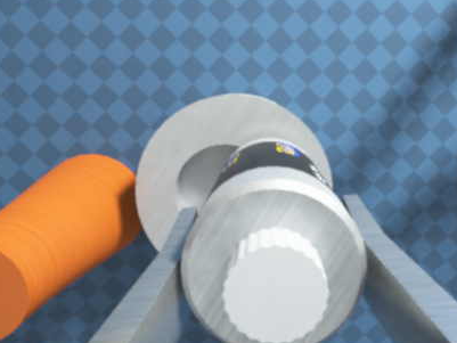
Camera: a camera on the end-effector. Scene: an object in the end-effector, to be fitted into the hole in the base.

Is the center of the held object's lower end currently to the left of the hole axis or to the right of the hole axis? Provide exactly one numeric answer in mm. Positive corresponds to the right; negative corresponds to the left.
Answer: 23.5

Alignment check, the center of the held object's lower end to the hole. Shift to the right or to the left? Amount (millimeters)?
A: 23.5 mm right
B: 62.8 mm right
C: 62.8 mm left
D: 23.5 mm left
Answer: D

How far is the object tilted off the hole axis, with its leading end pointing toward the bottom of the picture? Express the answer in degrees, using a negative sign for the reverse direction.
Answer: 0

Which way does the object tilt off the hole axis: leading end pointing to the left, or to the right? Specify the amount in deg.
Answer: 2° right

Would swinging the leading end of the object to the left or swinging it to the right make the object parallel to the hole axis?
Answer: Left

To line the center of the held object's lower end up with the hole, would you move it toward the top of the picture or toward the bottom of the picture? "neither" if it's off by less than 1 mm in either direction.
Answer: Down

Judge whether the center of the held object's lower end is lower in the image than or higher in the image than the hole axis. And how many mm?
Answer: 5.7 mm higher

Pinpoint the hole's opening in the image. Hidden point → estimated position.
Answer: [224, 193]

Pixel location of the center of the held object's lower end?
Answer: [269, 186]

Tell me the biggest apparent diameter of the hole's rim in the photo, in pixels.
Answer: 99

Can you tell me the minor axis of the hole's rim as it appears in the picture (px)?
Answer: 95

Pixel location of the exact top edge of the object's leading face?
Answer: [269, 141]

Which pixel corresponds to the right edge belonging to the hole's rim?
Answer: [273, 192]

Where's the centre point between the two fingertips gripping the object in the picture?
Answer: [271, 225]

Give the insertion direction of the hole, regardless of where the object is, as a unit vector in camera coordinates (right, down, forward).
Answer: [-0.05, -0.15, 0.99]

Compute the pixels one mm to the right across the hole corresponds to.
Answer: 1.9

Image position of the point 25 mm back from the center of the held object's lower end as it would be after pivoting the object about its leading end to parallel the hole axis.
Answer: [271, 199]

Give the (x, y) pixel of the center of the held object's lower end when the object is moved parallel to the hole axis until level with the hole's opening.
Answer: [268, 182]
